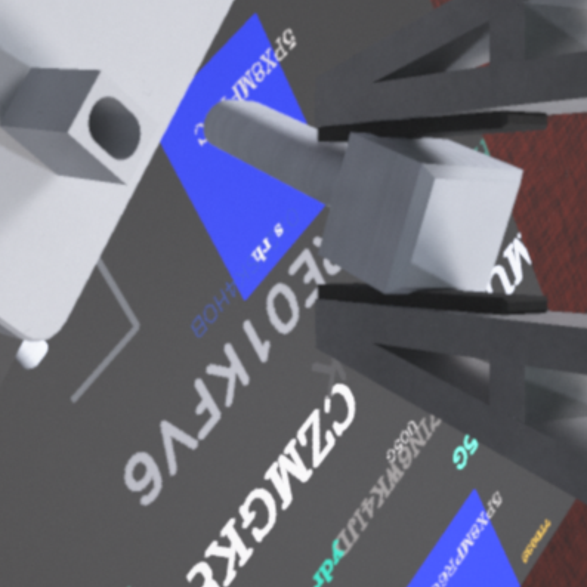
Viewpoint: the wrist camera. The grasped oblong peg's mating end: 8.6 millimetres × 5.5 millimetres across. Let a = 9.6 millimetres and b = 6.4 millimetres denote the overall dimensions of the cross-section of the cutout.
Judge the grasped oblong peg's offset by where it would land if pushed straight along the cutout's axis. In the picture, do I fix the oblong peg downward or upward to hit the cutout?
Fix it downward in the picture.

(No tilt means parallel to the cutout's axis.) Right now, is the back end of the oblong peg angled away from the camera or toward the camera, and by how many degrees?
Toward the camera, 11 degrees

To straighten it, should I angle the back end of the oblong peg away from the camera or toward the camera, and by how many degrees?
Away from the camera, 11 degrees

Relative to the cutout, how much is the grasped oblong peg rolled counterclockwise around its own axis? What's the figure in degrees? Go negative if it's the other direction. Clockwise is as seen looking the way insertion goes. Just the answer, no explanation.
31

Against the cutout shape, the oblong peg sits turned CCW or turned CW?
CCW

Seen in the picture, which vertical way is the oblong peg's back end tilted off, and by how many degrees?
Down, 14°

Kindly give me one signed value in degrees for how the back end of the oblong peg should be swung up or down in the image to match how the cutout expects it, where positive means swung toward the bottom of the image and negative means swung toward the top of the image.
-14°

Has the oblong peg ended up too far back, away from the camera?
No

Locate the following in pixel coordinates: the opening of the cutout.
(114,128)

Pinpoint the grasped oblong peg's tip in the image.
(232,122)

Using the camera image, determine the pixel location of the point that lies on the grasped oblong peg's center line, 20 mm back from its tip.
(346,178)

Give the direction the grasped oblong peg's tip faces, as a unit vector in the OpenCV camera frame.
[-0.40, -0.34, 0.85]

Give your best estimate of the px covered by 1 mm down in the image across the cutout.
7.9

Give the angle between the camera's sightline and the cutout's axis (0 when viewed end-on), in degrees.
42

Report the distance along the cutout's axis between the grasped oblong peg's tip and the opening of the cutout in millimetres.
20.7 mm

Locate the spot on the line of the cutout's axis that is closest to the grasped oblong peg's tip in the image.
(237,139)

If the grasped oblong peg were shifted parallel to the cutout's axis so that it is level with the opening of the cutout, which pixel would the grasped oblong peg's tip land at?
(109,113)
